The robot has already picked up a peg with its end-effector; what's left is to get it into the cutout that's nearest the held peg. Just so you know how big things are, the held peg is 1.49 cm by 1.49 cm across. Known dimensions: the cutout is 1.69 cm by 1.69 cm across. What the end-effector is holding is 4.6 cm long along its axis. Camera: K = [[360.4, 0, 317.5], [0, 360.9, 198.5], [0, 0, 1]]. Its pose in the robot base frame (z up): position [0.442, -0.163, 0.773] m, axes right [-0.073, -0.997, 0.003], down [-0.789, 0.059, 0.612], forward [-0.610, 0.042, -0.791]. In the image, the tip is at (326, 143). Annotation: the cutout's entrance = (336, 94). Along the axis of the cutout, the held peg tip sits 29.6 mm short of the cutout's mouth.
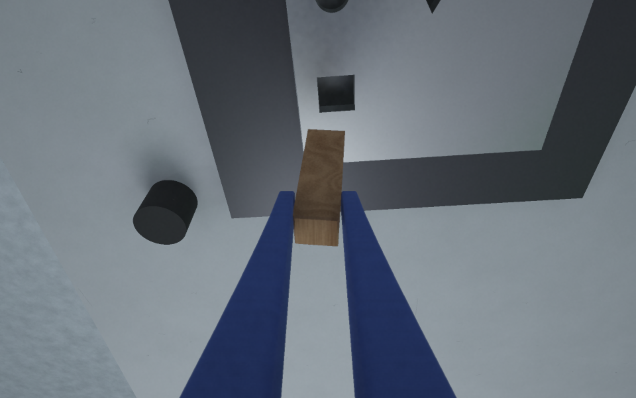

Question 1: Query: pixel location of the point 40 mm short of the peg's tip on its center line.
(317, 217)
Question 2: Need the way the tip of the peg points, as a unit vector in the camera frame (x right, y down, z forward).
[0.09, -0.73, 0.68]
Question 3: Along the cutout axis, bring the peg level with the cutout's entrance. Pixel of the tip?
(325, 113)
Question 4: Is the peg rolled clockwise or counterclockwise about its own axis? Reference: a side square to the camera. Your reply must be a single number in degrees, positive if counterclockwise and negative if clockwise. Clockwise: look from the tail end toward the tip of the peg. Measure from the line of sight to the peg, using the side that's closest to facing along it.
+5
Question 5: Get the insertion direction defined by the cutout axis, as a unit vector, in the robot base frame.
[0.00, 0.00, -1.00]
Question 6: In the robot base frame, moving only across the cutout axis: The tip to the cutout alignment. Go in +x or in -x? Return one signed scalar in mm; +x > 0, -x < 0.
+8.9
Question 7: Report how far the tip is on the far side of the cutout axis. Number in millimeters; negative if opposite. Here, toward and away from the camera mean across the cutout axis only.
+8.8
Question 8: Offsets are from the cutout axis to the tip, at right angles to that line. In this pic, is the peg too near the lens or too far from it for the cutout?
Too far
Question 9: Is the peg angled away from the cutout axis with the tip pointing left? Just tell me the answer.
no
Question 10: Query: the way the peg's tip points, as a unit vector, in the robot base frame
[0.15, -0.10, -0.98]
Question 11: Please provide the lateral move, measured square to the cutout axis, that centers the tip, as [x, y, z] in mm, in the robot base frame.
[8.9, -5.8, 0.0]
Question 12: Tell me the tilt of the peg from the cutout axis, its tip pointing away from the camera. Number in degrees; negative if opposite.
-9
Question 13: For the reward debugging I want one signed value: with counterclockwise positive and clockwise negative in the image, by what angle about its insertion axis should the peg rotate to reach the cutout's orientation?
4°
